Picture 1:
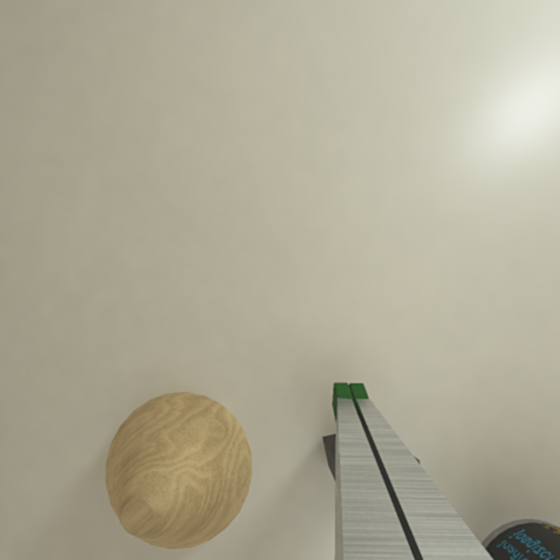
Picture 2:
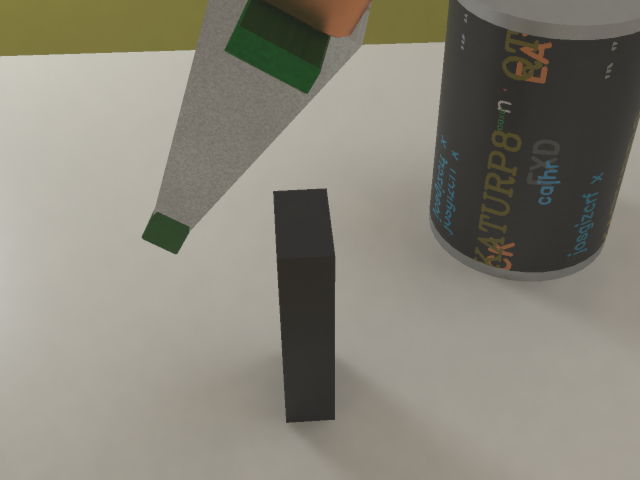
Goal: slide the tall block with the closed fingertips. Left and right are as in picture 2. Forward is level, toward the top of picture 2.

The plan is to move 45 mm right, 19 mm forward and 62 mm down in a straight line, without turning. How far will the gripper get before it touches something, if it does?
About 25 mm
